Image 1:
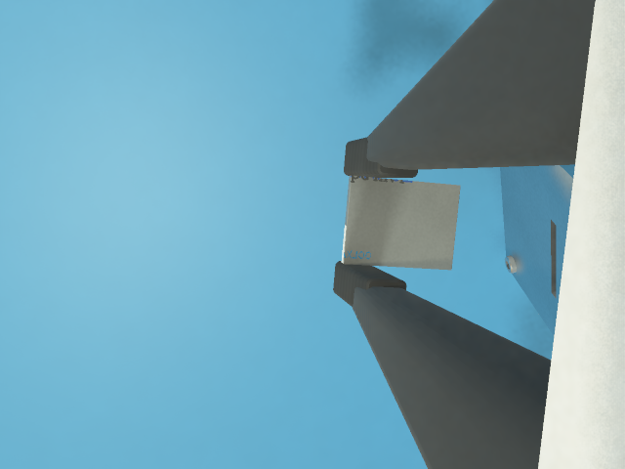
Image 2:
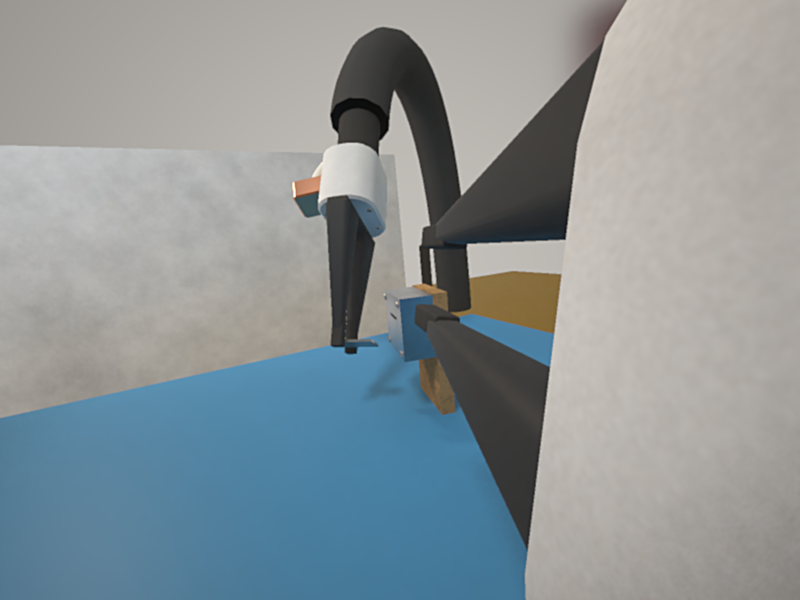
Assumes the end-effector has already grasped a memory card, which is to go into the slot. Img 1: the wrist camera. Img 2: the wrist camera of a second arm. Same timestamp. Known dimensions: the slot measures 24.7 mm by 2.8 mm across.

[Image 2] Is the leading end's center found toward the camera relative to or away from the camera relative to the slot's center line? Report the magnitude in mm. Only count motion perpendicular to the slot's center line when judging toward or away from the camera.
Away, 7.3 mm
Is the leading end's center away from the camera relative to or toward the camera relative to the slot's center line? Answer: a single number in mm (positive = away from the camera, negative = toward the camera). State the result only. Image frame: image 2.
+7.3
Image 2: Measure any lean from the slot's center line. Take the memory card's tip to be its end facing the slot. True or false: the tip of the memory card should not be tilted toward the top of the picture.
False
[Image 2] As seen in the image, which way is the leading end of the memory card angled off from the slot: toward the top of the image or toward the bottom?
bottom
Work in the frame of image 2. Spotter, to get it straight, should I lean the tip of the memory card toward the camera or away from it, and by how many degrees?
Away from the camera, 23.7°
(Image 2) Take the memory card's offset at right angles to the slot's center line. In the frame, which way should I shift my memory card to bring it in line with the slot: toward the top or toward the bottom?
top
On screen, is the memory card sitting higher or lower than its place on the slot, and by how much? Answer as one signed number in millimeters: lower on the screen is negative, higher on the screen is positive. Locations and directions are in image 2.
-20.6 mm
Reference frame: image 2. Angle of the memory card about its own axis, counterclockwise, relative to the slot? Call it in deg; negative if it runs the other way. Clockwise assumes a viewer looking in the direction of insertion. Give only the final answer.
+28.9
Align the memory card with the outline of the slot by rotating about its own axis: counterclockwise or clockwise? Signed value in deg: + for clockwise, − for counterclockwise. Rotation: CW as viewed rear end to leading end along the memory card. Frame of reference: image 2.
+28.9
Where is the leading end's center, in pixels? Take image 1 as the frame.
[454, 227]
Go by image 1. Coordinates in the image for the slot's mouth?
[553, 260]
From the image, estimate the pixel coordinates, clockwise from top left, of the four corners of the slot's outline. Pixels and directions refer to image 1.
[550, 219], [556, 225], [556, 299], [551, 292]
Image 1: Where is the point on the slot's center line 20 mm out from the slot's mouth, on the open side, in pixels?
[477, 282]
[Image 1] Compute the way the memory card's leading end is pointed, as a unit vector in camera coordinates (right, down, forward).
[0.98, 0.06, 0.21]
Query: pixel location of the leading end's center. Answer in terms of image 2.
[374, 342]
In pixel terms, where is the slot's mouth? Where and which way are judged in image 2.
[393, 316]
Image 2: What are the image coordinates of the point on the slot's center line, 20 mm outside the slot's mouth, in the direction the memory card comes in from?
[370, 319]
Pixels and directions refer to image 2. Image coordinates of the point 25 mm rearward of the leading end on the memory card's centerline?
[347, 343]
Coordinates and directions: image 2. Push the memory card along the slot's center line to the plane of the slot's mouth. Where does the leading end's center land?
[395, 339]
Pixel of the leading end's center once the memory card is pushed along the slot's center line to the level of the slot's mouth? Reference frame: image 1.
[516, 209]
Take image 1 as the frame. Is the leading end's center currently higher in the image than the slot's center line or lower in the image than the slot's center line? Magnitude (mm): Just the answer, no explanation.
Higher, 15.8 mm
